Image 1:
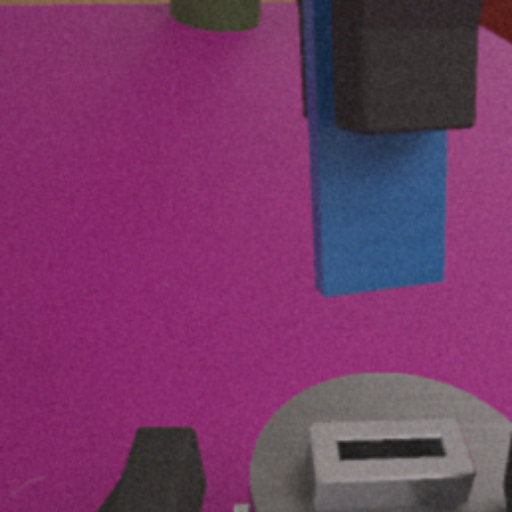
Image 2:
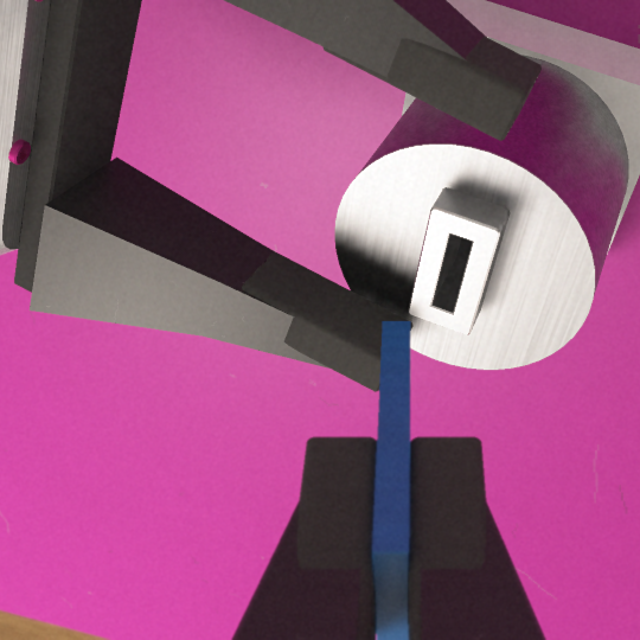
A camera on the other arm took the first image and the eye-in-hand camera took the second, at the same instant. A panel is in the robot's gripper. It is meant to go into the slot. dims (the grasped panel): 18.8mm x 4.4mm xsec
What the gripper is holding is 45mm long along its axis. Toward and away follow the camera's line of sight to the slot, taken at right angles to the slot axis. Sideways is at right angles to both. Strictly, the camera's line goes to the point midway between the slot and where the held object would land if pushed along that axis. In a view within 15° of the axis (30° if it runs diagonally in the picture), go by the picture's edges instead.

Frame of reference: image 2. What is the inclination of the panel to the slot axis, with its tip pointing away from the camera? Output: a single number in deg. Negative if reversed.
8.4
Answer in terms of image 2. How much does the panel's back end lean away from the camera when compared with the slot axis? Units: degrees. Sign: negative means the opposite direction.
-8.4
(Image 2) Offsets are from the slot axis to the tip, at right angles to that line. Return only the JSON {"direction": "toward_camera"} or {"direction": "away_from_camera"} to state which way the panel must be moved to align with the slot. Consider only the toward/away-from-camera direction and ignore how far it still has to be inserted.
{"direction": "away_from_camera"}
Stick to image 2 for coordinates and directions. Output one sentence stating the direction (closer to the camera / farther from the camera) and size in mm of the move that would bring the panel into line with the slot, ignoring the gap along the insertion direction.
Move it 6.9 mm farther from the camera.
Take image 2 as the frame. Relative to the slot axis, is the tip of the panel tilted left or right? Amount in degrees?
Left, 17.2°
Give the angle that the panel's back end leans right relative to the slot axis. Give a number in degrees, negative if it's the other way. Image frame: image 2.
17.2
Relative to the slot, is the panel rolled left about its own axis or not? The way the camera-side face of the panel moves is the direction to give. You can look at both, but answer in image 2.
Yes
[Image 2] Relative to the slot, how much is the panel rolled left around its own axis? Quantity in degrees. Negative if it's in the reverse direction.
10.5
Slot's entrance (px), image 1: (391, 447)
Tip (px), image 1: (380, 286)
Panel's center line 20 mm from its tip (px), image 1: (379, 147)
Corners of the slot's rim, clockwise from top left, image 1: (337, 439), (440, 435), (446, 455), (340, 459)
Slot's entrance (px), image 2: (450, 275)
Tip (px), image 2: (397, 364)
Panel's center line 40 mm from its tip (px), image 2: (392, 568)
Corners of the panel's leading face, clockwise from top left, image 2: (382, 320), (410, 320), (410, 405), (384, 405)
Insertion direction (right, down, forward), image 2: [0.33, -0.61, 0.72]
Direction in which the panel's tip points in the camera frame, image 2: [0.00, -0.62, 0.78]
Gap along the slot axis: 34.8 mm
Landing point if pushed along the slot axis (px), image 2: (458, 248)
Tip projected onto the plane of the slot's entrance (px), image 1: (353, 448)
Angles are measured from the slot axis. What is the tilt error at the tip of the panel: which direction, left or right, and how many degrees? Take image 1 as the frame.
Right, 10.2°
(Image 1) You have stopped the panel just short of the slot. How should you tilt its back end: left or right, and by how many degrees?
Right, 10.2°
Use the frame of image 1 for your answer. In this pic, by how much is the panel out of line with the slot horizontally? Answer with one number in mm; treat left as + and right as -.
+6.7 mm
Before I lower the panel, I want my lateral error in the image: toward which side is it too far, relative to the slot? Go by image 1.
The left.
